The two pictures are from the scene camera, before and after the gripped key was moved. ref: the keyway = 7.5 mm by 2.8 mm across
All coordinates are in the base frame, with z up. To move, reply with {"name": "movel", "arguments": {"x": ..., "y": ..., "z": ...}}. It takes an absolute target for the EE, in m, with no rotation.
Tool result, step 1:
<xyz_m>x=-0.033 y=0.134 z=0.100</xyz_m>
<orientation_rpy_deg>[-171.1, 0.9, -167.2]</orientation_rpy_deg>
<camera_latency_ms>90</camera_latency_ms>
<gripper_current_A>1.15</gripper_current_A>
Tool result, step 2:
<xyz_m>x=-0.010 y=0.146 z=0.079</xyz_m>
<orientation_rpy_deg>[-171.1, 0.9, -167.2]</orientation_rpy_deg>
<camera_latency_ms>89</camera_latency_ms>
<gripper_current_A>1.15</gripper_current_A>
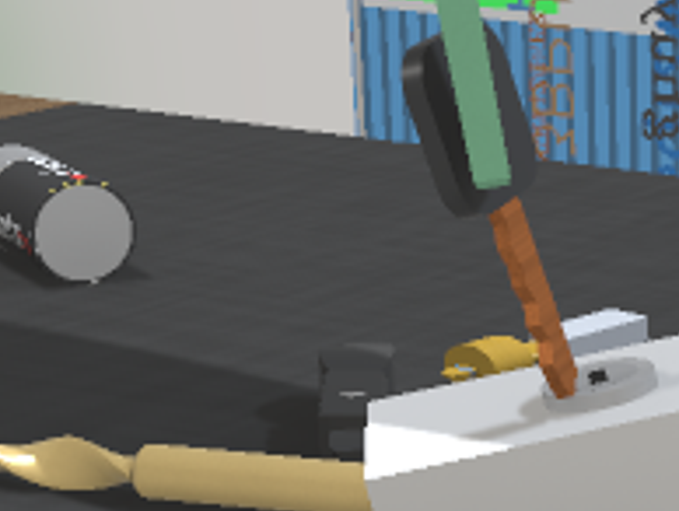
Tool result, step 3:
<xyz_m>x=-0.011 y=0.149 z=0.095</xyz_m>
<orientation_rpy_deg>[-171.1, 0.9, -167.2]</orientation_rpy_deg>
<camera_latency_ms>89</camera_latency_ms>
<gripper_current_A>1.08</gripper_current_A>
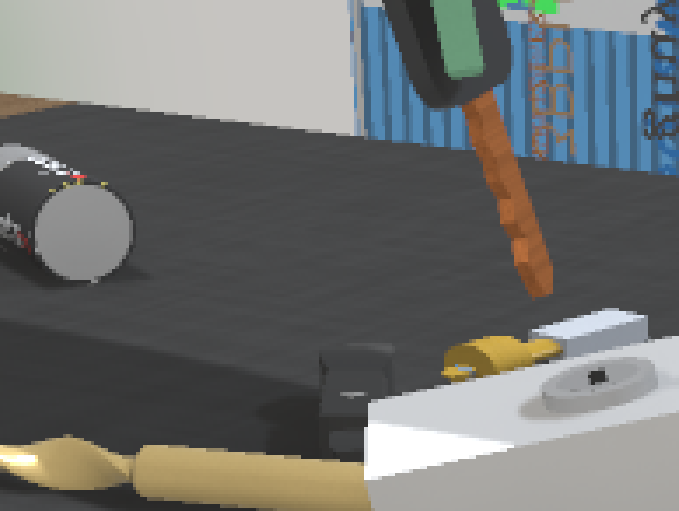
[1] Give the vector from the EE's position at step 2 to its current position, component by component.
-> x=-0.001 y=0.003 z=0.016
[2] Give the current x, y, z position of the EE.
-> x=-0.011 y=0.149 z=0.095
